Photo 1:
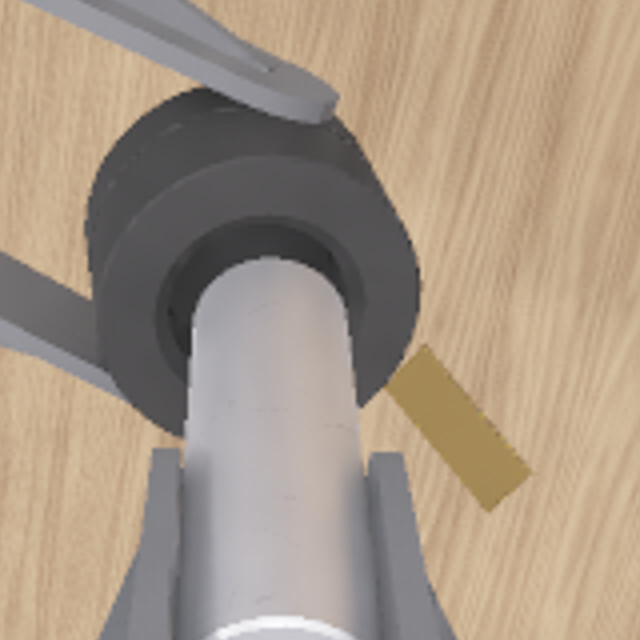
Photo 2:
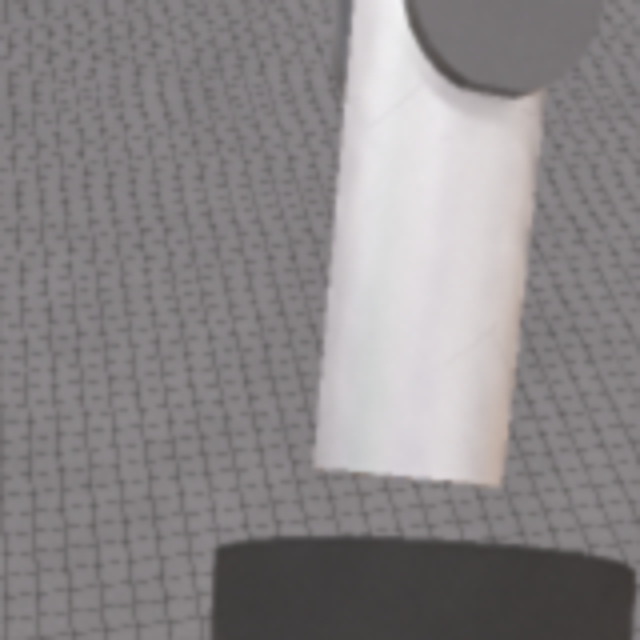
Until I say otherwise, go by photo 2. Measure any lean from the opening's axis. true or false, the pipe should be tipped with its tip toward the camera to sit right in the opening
true

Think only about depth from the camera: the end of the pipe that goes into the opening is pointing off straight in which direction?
Away from the camera

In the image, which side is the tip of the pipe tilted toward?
Left

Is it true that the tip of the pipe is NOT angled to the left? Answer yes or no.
no

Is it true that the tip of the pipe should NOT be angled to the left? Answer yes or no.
yes

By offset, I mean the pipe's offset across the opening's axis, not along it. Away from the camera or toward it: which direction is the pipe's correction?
Away from the camera.

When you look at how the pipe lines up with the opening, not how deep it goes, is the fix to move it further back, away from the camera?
Yes

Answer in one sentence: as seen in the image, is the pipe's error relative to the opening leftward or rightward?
Its error is leftward.

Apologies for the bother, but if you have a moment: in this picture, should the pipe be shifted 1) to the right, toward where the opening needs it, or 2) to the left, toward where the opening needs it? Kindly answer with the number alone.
1

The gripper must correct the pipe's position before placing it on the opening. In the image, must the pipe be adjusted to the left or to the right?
To the right
